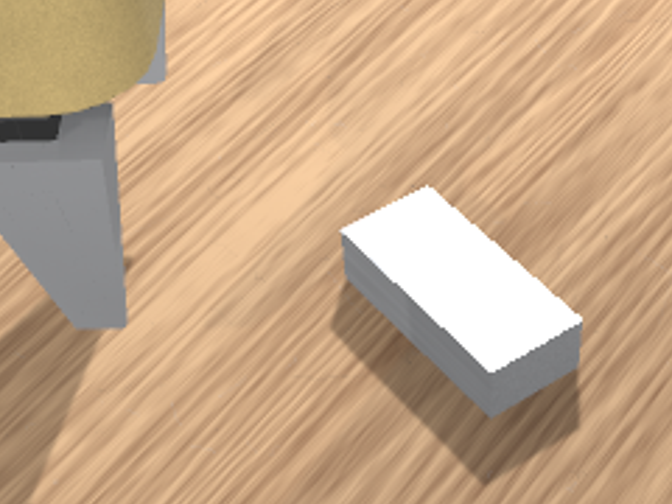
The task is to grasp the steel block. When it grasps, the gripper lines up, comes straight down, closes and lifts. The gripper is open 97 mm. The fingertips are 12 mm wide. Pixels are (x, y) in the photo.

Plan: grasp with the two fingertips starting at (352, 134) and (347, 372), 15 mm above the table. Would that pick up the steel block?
No.
